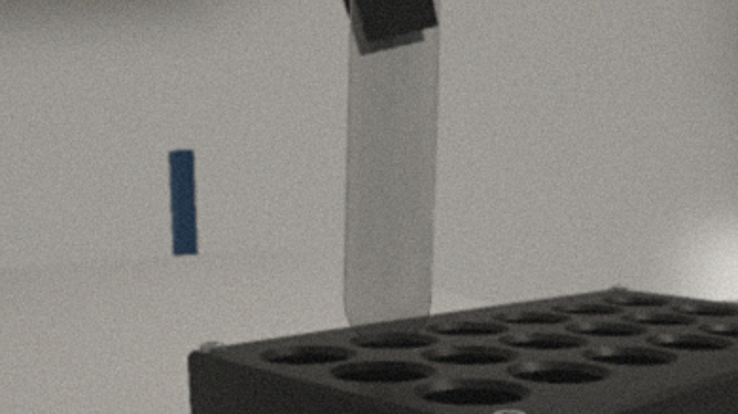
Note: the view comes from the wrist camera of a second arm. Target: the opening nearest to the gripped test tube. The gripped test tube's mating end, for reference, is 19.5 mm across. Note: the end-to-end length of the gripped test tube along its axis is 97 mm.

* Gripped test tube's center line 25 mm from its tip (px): (389, 231)
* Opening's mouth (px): (382, 371)
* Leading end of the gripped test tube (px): (385, 343)
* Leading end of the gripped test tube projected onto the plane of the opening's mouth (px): (385, 367)
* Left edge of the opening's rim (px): (335, 371)
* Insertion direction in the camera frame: [0.03, 0.97, 0.22]
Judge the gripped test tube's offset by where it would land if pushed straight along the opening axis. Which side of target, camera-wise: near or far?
Far.
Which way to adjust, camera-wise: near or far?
Near.
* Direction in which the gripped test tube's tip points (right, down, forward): [-0.02, 0.97, 0.24]
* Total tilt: 3 degrees
